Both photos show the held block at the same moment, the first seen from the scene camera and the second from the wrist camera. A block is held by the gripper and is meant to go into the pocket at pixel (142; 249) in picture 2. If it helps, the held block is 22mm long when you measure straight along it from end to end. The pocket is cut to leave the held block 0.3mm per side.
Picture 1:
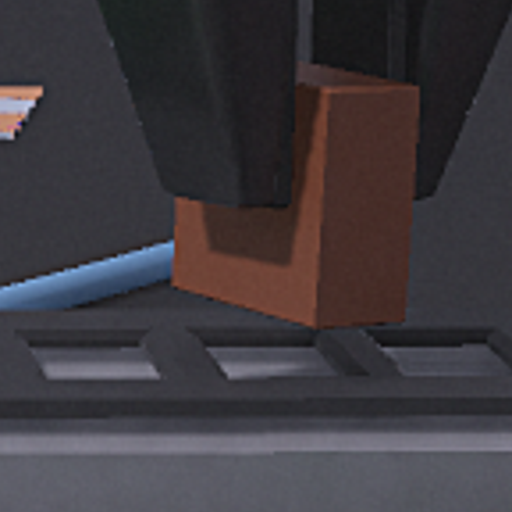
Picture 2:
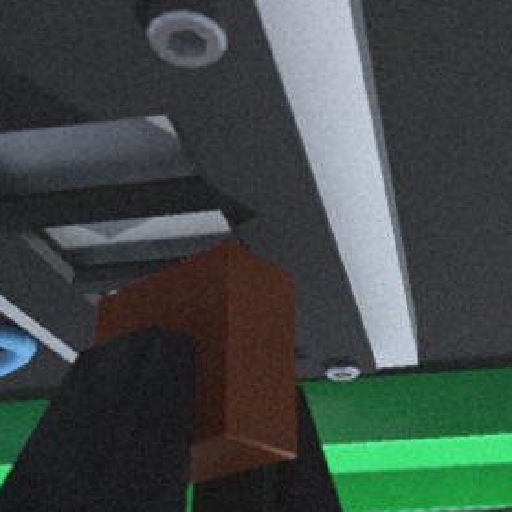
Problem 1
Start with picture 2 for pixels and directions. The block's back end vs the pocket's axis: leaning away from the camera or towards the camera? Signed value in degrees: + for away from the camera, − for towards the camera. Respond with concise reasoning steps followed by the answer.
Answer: If it were straight, the block would be seen about 65° from end-on
It's seen about 62° from end-on
Its back end leans 65 - 62 = 3° towards the camera, so its leading end points away from the camera
Final answer: -3
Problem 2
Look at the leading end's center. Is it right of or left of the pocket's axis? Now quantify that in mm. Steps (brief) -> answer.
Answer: Leading end at (194, 286), pocket at (142, 249)
Gap along the axis ≈ 5.6 mm
Pushed straight in, it lands at (195, 244)
Its miss has a component of 52.5 px right
Scale that way ≈ 8.44 px/mm
Offset = 52.5 / 8.44 = 6.2 mm
Final answer: Right, 6.2 mm
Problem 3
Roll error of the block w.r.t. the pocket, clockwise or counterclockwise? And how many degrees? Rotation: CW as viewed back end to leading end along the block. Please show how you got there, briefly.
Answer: Across its leading end, its midline runs from (159, 269) to (227, 302)
Matched to the pocket, that would run from (179, 264) to (208, 307)
So it's rolled about 29° counterclockwise
Final answer: Counterclockwise, 29°
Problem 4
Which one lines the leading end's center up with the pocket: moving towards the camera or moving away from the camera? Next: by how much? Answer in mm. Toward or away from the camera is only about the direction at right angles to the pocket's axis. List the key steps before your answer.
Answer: Picture 2: leading end at (194, 286), pocket at (142, 249)
Picture 1: leading end at (286, 306), pocket at (274, 351)
Let g be the gap along the axis, d the offset away from picture 2's camera, and s the offset to the right in picture 2
s ≈ 6.2 mm
In picture 2 it looks 3.8 mm out along the axis: 0.89 g + 0.46 d - 0.01 s = 3.8
In picture 1 it looks 1.0 mm across the axis (right is positive): -0.98 d - 0.2 s = 1.0
Solving: g = 5.5 mm, d = -2.3 mm
Final answer: Away, 2.3 mm
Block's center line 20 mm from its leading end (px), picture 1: (299, 97)
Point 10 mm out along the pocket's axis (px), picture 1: (276, 249)
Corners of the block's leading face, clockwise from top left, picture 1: (171, 288), (260, 283), (405, 324), (314, 330)
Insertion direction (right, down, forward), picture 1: [0.00, 0.99, 0.10]
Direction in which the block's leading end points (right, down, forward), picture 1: [-0.05, 0.99, 0.10]
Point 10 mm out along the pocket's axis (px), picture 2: (140, 325)
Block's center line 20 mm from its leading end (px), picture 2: (190, 446)
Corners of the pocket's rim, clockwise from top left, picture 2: (30, 235), (219, 216), (245, 262), (75, 278)
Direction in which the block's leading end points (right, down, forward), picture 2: [-0.04, -0.95, 0.30]
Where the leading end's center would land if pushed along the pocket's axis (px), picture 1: (285, 364)
